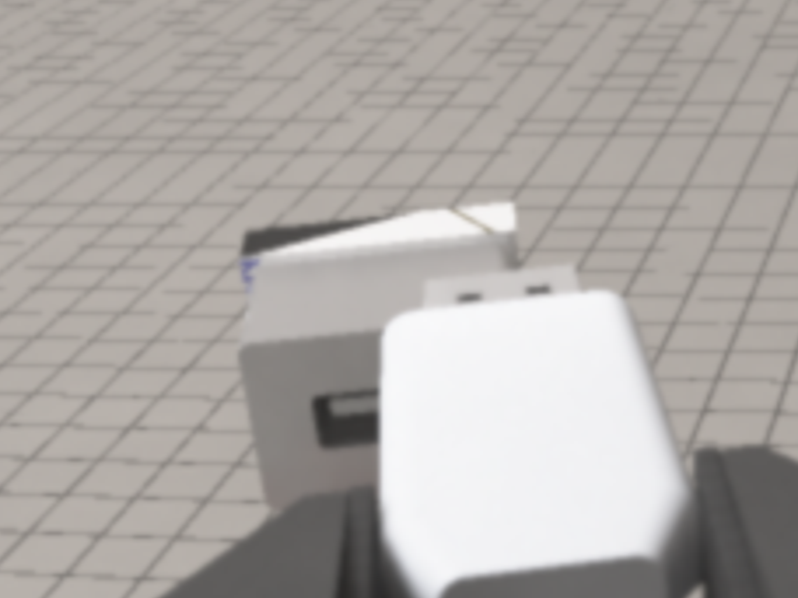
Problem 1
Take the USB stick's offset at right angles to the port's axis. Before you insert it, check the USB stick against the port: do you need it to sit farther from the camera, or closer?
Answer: Farther

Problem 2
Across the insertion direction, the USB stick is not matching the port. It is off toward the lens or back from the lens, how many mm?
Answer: Toward the lens, 14.3 mm.

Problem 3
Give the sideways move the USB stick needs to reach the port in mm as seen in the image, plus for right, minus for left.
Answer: -9.7 mm

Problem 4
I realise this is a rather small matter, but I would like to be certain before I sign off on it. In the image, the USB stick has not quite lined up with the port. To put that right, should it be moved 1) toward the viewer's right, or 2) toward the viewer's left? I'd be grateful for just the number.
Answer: 2

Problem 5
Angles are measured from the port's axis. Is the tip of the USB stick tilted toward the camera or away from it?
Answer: away
